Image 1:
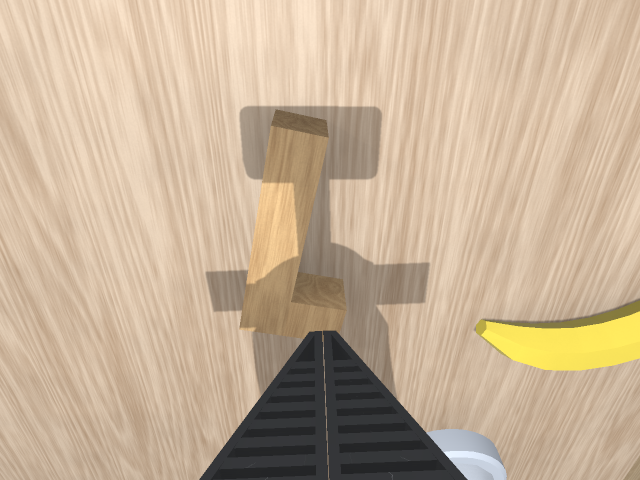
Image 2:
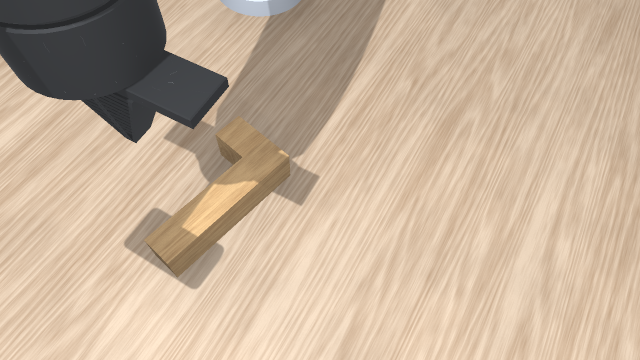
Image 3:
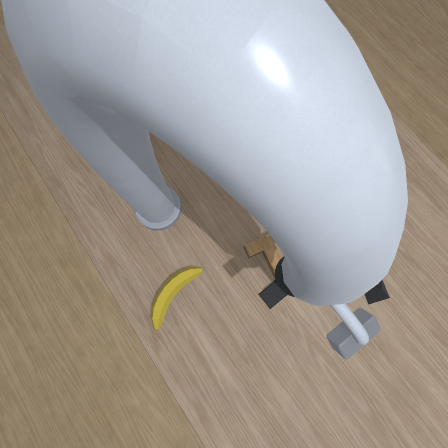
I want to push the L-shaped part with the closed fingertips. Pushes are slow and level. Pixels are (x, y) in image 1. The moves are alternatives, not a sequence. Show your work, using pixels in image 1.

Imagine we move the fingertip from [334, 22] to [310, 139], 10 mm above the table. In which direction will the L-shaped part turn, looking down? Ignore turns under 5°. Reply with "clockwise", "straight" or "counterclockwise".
Center of mass: [287, 249]
The line of the push goes through the center of mass.
That leaves almost no lever to turn it.
Answer: straight

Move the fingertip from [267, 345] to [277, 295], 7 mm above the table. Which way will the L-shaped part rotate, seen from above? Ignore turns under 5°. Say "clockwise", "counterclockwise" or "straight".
Center of mass: [287, 249]
The line of the push goes through the center of mass.
That leaves almost no lever to turn it.
Answer: straight

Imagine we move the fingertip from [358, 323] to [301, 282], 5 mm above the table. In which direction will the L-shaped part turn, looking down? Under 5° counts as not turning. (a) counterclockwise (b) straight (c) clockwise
Center of mass: [287, 249]
Looking along the push, its line passes 15 mm left of the center of mass.
Pushing on the left turns it clockwise.
Answer: c

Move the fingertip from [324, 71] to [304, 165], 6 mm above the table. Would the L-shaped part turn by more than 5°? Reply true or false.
Center of mass: [287, 249]
The line of the push goes through the center of mass.
That leaves almost no lever to turn it.
Answer: false

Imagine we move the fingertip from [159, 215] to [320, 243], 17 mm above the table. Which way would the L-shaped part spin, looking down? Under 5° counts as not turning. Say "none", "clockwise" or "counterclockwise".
Center of mass: [287, 249]
Looking along the push, its line passes 9 mm left of the center of mass.
Pushing on the left turns it clockwise.
Answer: clockwise

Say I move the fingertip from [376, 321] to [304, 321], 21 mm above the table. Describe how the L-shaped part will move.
Center of mass: [287, 249]
Looking along the push, its line passes 41 mm left of the center of mass.
Pushing on the left turns it clockwise.
Answer: It slides, and turns clockwise by about 20° (seen from above).
